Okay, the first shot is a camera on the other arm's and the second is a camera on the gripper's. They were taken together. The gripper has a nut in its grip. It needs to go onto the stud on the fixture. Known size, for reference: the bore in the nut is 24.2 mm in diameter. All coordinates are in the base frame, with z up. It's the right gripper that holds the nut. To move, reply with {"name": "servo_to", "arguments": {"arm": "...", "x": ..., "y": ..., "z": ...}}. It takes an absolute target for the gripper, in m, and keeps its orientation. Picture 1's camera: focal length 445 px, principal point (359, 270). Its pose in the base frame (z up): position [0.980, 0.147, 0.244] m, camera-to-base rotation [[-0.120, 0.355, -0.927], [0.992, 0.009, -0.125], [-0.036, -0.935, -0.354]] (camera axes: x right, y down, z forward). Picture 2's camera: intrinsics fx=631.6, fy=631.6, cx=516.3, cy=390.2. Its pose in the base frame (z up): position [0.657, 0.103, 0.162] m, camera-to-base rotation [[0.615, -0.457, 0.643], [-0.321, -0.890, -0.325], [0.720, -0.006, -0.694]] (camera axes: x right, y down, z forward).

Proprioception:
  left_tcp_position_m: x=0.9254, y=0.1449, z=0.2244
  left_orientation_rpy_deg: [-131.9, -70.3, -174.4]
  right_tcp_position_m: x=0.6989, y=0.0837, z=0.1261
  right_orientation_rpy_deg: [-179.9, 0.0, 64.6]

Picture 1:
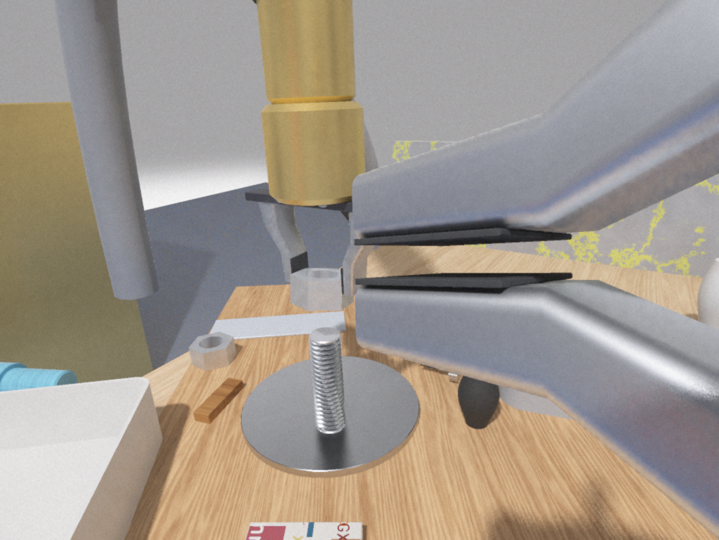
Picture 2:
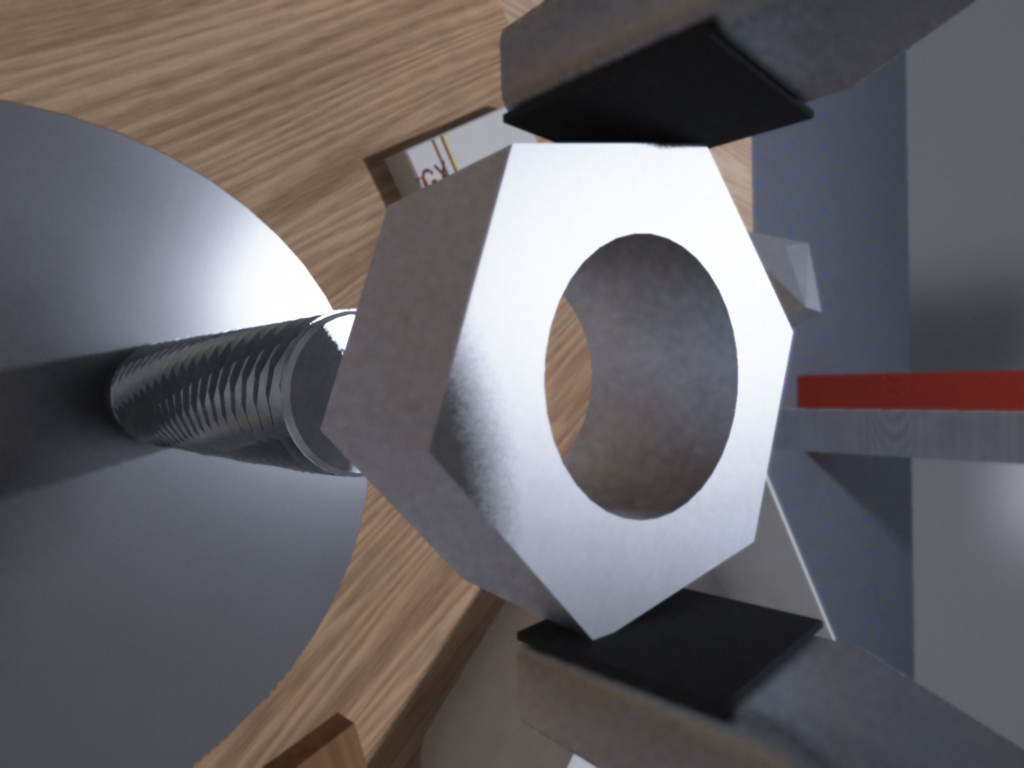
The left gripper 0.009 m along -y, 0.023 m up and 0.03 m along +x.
{"name": "servo_to", "arguments": {"arm": "left", "x": 0.9554, "y": 0.1359, "z": 0.2474}}
